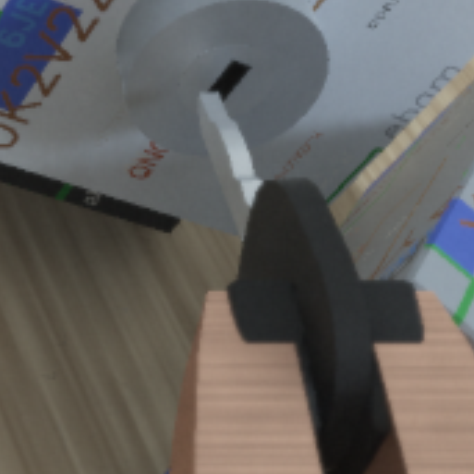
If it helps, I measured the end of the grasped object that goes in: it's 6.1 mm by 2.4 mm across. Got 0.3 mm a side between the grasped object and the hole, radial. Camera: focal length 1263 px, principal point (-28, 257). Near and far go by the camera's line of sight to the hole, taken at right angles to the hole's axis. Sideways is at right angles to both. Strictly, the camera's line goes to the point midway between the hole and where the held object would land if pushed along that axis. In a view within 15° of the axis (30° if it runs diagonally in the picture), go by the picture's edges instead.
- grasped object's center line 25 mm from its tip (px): (263, 241)
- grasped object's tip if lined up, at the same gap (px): (231, 96)
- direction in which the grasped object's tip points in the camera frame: [-0.12, -0.72, 0.68]

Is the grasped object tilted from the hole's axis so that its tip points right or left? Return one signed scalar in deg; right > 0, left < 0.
-3.6

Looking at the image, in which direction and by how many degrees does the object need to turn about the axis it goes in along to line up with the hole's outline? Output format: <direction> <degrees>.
clockwise 26.4

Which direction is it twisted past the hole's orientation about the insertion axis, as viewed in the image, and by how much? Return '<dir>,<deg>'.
counterclockwise,26.4
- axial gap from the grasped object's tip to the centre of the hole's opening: 2.7 mm
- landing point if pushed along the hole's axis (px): (203, 84)
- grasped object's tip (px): (207, 98)
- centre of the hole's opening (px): (226, 82)
